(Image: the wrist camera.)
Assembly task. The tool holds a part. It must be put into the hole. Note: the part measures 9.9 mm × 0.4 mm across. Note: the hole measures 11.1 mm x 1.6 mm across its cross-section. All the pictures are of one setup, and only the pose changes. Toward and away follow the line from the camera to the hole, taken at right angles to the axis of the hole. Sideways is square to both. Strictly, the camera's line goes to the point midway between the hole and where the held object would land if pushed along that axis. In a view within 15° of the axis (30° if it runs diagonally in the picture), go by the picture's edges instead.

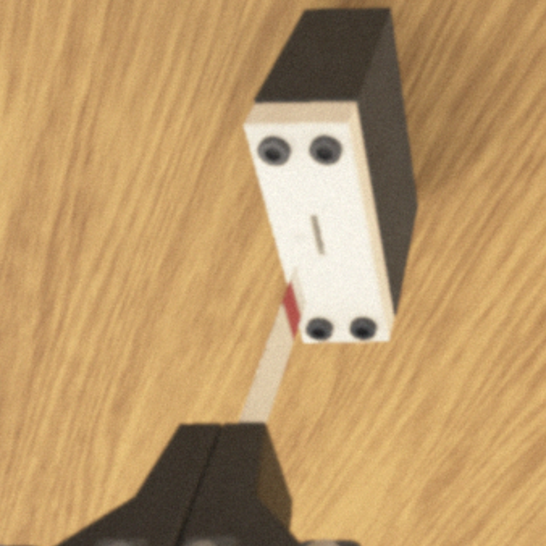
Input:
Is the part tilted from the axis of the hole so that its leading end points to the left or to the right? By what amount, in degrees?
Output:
0°
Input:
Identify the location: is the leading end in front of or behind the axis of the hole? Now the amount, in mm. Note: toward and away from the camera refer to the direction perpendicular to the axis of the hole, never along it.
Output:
0.0 mm
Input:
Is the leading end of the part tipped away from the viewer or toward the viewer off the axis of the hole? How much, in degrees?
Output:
0°
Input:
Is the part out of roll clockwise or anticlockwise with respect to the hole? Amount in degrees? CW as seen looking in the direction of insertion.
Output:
0°

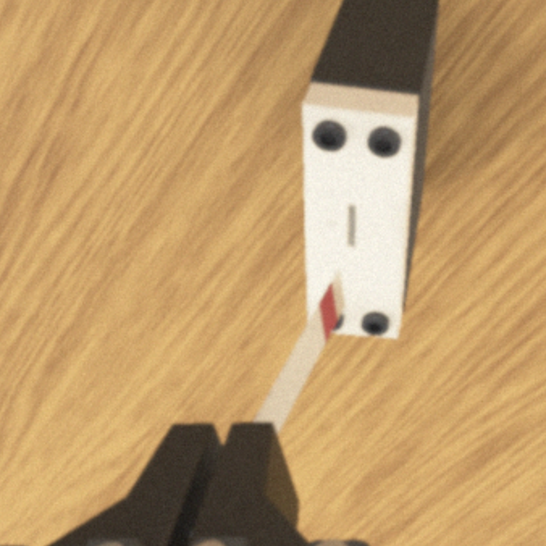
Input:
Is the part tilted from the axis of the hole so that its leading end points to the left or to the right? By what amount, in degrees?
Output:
11° right
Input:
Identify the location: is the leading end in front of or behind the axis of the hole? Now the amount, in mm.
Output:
5.8 mm behind
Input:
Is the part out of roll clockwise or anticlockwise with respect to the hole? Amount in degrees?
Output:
7° anticlockwise

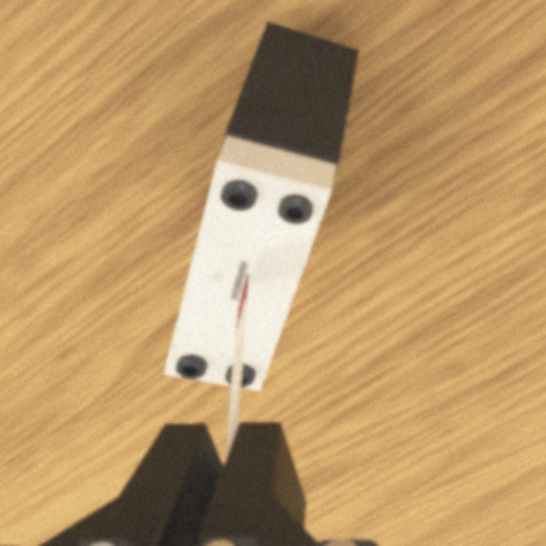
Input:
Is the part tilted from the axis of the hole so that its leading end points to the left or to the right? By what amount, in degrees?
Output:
8° left
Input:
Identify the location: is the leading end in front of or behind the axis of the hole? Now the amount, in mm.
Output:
3.6 mm in front
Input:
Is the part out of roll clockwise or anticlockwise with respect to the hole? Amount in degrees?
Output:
1° anticlockwise
